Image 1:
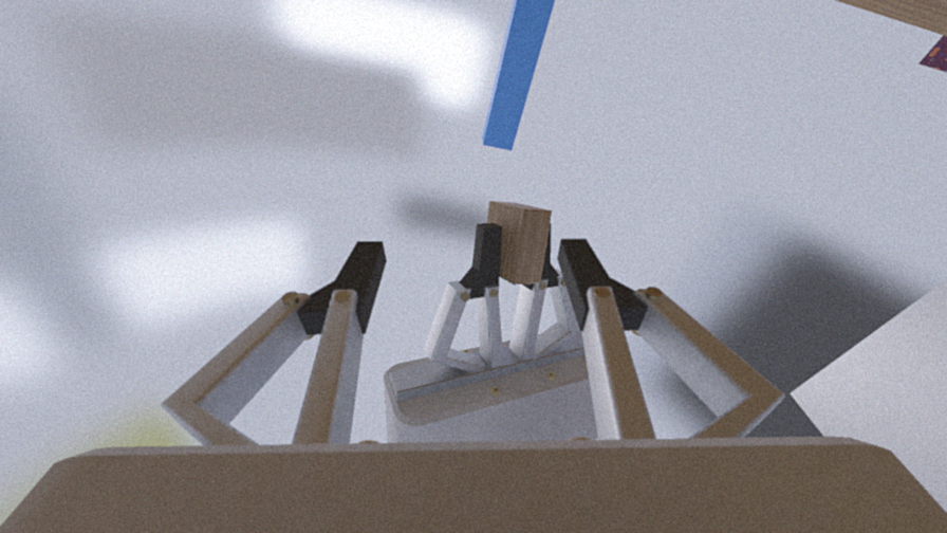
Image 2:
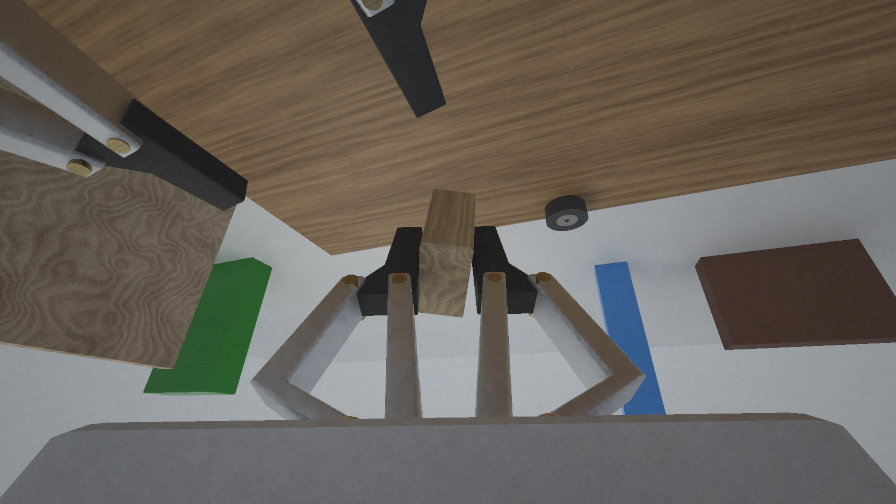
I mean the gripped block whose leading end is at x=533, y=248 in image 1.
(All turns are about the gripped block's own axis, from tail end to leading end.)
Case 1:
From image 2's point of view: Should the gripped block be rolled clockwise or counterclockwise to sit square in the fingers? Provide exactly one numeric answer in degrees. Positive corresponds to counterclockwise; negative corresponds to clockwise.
+5
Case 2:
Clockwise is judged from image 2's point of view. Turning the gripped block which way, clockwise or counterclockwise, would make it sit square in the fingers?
Counterclockwise
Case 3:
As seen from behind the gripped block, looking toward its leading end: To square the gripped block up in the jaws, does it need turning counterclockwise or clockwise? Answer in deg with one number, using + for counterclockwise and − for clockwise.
-5
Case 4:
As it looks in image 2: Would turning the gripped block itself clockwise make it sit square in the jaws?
No
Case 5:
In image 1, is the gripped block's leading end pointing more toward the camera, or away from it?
Toward
